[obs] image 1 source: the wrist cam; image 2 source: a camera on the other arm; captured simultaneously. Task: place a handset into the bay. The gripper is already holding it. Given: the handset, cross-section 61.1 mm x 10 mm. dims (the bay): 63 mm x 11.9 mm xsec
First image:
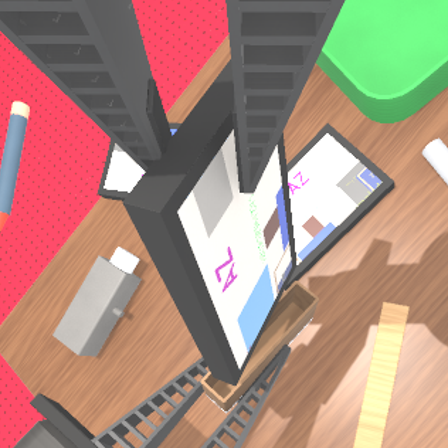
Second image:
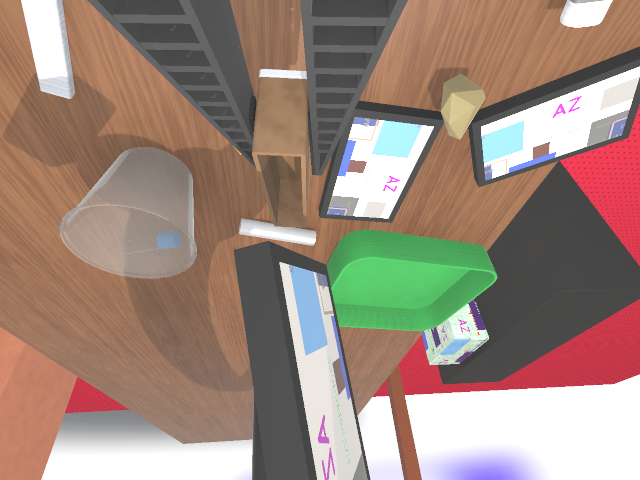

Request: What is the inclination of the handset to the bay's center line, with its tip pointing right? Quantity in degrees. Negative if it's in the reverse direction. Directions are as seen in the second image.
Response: -13
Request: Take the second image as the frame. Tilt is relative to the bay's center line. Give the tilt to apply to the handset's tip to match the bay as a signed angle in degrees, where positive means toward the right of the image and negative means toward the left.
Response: +13°
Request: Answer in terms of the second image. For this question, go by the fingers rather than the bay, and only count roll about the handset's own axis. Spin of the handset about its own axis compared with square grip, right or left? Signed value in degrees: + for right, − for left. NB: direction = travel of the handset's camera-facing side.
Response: 24
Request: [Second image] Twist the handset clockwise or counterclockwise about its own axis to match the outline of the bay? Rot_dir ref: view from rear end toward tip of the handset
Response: Clockwise
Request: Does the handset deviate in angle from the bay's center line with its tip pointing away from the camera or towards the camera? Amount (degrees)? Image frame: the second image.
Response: Towards, 1 deg
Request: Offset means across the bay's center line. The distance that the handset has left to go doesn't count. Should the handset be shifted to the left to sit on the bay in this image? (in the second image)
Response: Yes
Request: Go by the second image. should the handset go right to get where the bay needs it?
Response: no
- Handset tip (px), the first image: (257, 317)
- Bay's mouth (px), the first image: (261, 338)
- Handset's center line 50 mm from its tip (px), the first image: (237, 239)
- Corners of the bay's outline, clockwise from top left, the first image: (296, 283), (316, 298), (223, 399), (203, 381)
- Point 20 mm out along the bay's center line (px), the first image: (263, 323)
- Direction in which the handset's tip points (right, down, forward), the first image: [0.14, 0.52, 0.84]
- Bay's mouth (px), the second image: (286, 199)
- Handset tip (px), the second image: (290, 259)
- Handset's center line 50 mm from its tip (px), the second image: (319, 415)
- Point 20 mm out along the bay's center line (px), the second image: (282, 253)
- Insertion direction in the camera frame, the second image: [0.03, -0.96, 0.27]
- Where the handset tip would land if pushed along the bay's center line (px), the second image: (294, 199)
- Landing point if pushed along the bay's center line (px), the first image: (256, 334)
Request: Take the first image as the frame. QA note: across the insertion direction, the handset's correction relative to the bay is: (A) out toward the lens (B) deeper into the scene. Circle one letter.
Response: A
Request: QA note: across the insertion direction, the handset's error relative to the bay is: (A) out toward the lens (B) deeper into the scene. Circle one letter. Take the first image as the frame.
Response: B
